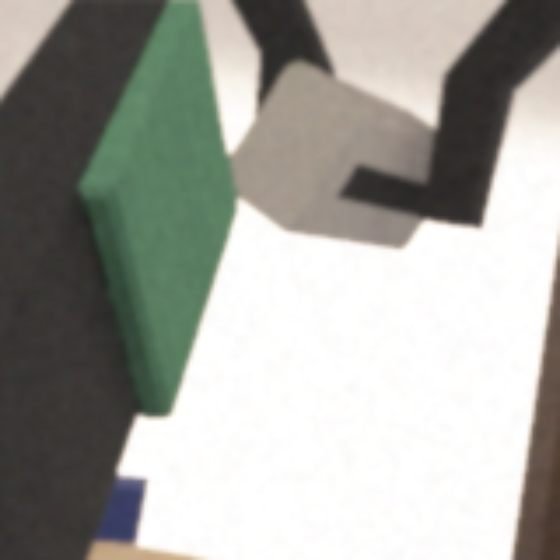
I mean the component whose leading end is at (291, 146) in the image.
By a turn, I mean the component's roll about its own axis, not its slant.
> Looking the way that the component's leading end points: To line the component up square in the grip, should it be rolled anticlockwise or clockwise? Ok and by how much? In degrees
clockwise, 26 degrees

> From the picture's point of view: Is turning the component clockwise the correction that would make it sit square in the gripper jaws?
no
